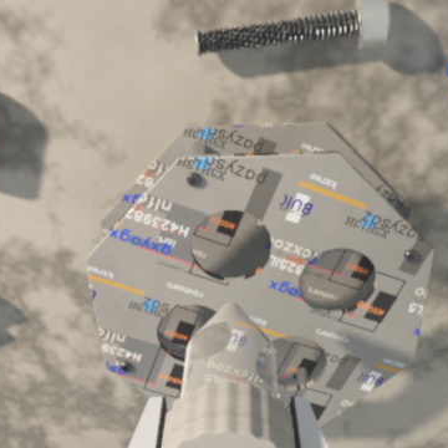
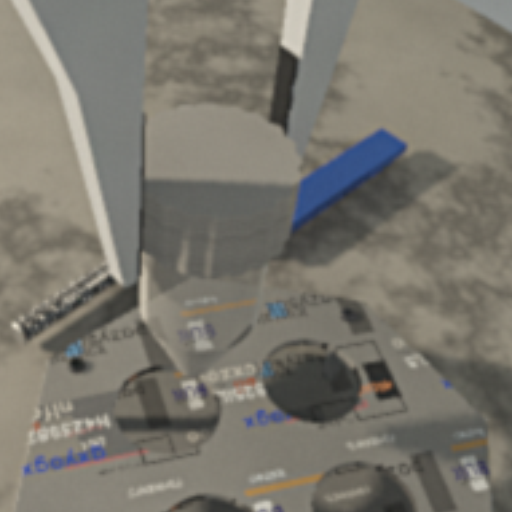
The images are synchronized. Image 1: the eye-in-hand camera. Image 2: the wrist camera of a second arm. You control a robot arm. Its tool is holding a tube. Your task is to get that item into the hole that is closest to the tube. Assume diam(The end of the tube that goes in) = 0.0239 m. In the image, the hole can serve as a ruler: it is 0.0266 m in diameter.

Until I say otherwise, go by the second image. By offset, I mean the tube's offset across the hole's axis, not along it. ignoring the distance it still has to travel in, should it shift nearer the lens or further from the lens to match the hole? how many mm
further from the lens, 5.4 mm

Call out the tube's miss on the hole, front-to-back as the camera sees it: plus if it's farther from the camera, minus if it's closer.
-5.4 mm

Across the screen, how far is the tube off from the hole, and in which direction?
5.0 mm to the right

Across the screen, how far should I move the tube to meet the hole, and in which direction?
5.0 mm to the left
